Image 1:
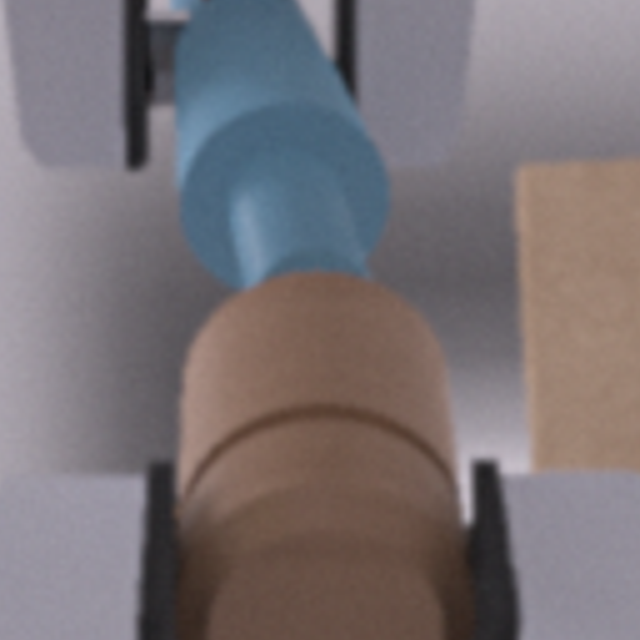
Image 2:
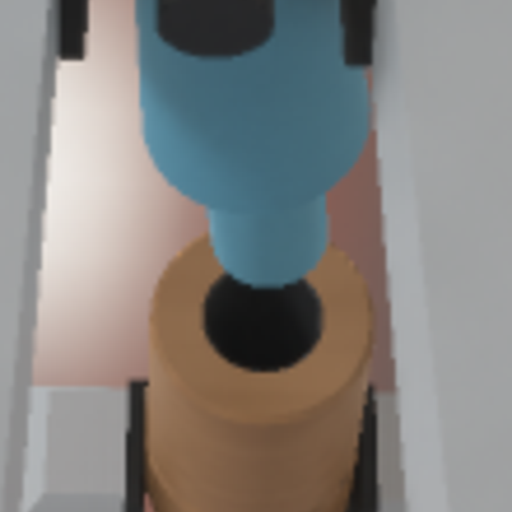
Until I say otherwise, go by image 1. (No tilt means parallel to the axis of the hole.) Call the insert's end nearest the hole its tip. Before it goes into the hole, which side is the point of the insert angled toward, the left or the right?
It's angled toward the right.
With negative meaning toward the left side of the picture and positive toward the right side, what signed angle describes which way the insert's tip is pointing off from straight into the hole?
+6°
